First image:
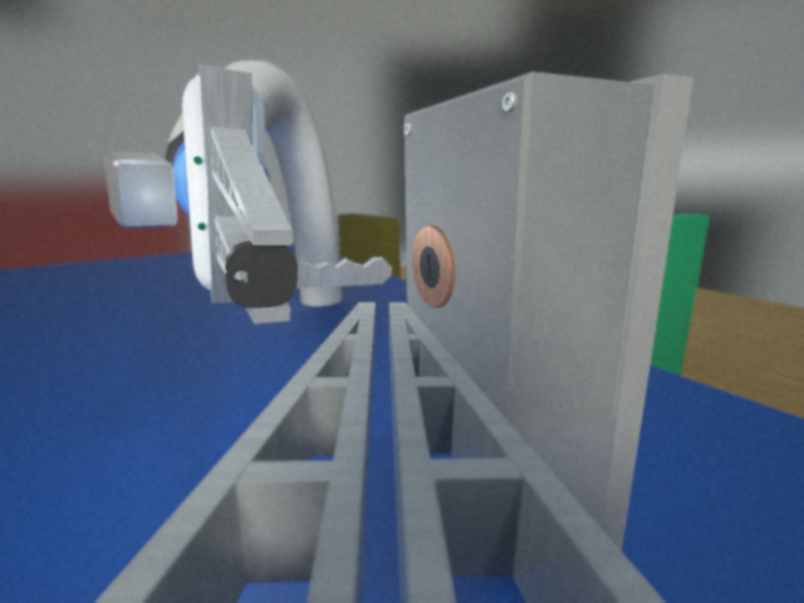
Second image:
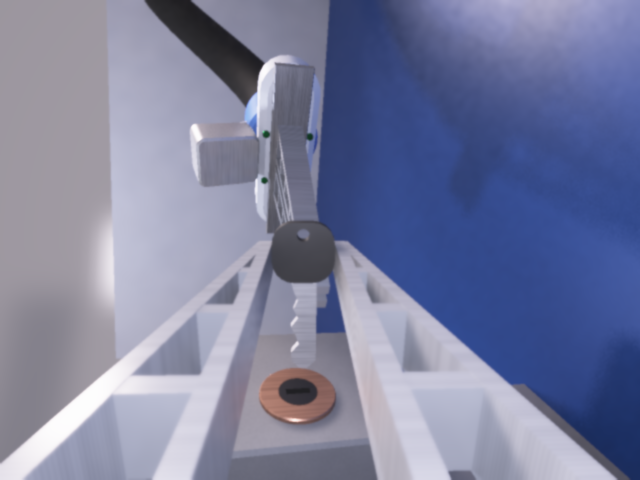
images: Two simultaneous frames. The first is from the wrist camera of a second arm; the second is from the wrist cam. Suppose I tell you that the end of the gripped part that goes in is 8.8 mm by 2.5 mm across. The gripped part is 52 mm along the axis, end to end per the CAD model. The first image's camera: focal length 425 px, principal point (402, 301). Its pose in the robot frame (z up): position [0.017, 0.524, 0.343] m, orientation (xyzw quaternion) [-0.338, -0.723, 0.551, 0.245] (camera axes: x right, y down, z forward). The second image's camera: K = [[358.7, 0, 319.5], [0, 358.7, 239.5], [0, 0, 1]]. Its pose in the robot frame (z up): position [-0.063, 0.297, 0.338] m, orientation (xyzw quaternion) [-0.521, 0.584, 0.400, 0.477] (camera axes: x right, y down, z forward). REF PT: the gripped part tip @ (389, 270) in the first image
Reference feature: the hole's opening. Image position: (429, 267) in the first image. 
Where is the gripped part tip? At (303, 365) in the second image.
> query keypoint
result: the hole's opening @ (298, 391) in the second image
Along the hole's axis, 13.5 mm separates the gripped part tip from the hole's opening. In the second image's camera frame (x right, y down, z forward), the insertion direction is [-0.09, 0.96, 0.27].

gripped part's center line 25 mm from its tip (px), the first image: (318, 272)
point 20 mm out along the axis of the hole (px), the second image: (302, 344)
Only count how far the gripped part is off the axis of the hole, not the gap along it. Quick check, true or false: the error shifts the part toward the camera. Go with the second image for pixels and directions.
True
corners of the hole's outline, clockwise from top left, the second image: (285, 389), (309, 387), (310, 392), (286, 394)
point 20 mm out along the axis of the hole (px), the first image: (375, 273)
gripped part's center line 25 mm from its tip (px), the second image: (303, 300)
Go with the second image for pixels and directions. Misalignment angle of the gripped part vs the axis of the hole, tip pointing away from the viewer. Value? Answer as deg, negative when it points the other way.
-1
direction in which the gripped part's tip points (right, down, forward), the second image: [-0.01, 0.97, 0.26]
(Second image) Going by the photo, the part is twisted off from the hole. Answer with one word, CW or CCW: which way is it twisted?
CW
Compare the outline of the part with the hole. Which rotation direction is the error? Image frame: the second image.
Clockwise
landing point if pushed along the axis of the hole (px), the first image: (424, 266)
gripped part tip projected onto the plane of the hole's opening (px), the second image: (300, 397)
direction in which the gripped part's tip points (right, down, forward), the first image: [0.89, -0.07, 0.44]
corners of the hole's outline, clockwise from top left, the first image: (427, 253), (431, 255), (431, 280), (427, 279)
